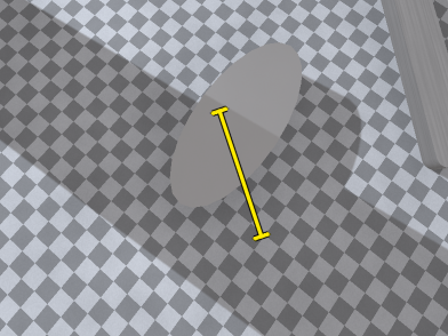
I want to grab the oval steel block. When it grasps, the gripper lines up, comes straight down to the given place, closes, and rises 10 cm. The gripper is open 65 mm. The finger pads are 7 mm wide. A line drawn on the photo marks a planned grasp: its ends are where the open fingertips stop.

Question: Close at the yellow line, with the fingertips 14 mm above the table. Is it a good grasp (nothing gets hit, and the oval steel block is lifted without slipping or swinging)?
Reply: No.
